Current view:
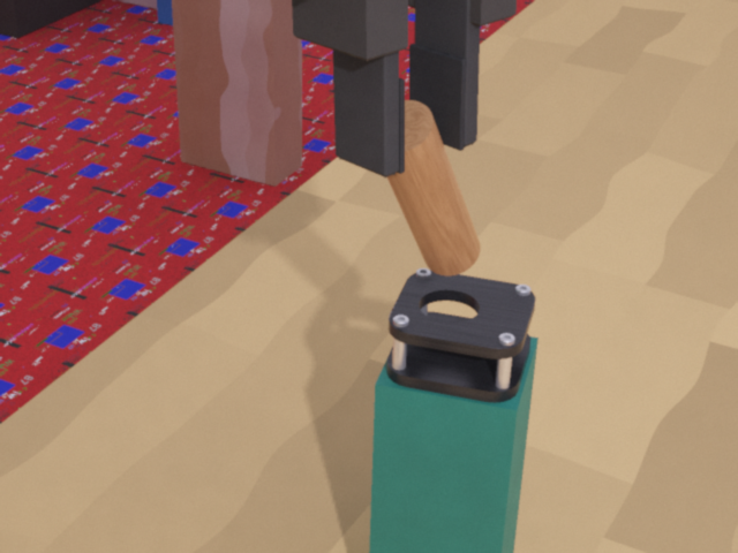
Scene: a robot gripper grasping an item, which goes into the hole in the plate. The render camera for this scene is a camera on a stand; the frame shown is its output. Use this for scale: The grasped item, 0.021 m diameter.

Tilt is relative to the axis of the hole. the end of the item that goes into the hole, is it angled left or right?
right
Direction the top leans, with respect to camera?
Toward the camera.
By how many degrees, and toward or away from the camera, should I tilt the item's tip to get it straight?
28 degrees, toward the camera.
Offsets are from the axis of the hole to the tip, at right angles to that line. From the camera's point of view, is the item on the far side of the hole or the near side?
The near side
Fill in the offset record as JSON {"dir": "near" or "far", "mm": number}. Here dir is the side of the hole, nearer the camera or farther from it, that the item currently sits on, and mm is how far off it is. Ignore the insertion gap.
{"dir": "near", "mm": 1.6}
